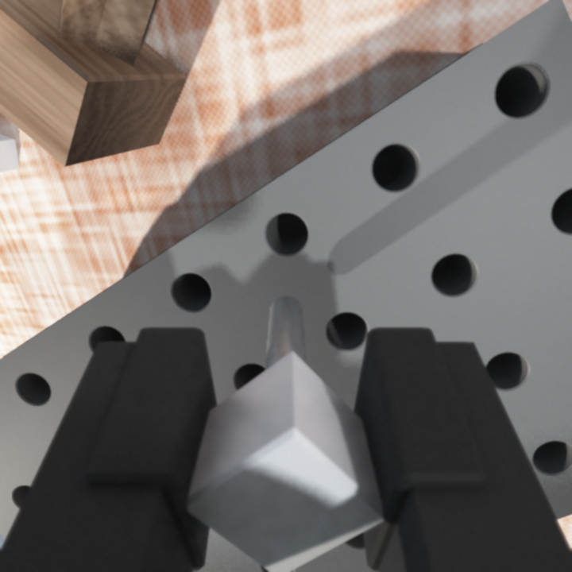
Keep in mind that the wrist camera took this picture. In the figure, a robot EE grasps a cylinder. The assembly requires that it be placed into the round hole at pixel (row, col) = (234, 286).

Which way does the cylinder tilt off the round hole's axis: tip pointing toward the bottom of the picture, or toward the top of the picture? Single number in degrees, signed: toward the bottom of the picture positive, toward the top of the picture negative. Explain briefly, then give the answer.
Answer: Tip at (286,309)
30 mm back along its center line: (285,412)
If it were straight, that would be at (263,387)
The difference has a component of 25.5 px toward the bottom of the picture
At about 6.75 px/mm, that's 25.5 / 6.75 = 3.8 mm
Its tail end leans asin(3.8 / 30) = 7° that way, so its tip points toward the top of the picture
Answer: -7

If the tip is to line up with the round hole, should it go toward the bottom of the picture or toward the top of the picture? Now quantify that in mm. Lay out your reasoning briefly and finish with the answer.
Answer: Tip at (286,309), round hole at (286,234)
Gap along the axis ≈ 5.9 mm
Pushed straight in, it lands at (289,299)
Its miss has a component of 65.4 px toward the bottom of the picture
Scale that way ≈ 4.69 px/mm
Offset = 65.4 / 4.69 = 13.9 mm
Answer: up, 13.9 mm
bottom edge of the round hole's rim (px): (286,255)
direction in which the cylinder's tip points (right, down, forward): [0.00, -0.40, 0.92]
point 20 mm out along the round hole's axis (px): (274,255)
